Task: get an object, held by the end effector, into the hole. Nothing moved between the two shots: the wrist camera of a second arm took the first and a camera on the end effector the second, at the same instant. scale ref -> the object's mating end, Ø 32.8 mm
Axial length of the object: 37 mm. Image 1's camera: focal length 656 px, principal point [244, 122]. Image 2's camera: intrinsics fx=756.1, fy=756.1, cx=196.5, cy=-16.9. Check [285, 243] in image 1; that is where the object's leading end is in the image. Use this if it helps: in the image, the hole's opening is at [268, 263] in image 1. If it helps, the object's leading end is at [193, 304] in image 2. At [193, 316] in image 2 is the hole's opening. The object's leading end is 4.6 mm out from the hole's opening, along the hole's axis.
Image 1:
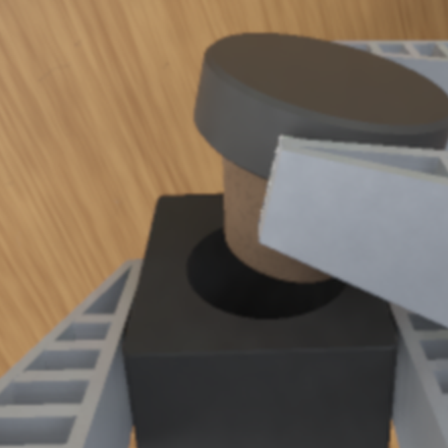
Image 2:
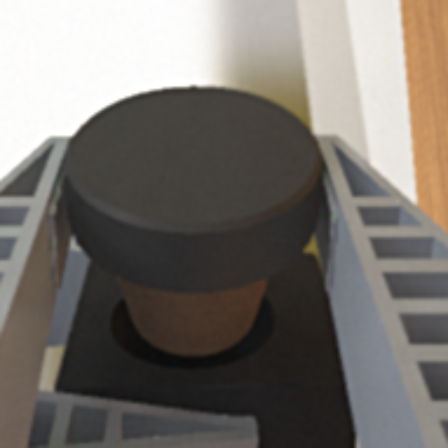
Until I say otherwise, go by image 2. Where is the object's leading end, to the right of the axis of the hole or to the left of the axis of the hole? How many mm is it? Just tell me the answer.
0 mm

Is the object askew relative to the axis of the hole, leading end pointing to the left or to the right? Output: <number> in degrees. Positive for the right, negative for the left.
-1

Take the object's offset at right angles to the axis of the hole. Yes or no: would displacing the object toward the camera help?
No

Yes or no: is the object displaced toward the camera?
Yes

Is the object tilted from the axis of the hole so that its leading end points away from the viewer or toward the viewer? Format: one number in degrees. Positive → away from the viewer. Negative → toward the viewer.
13

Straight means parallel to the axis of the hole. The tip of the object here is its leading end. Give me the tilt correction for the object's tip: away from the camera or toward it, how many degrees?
Toward the camera, 13°
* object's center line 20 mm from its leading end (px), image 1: [309, 155]
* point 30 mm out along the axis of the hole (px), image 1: [265, 129]
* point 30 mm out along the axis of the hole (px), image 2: [189, 174]
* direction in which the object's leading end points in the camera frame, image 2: [0.00, 0.93, 0.36]
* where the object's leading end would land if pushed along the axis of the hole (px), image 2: [193, 326]
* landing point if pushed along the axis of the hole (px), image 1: [285, 262]
